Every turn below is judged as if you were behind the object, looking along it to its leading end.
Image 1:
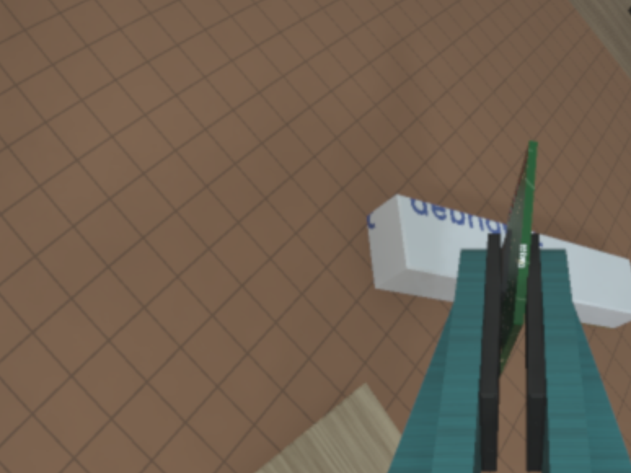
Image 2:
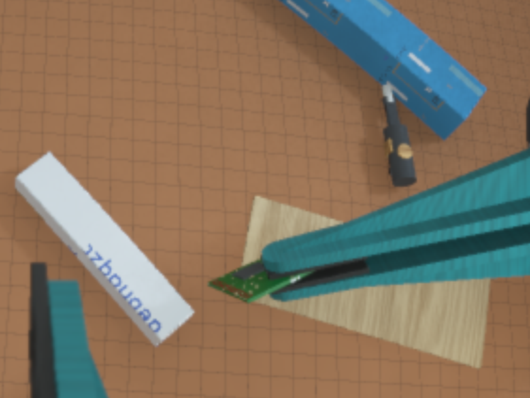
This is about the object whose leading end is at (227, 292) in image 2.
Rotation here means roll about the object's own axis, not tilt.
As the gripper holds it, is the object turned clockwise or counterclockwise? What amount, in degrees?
Clockwise, 8.7°
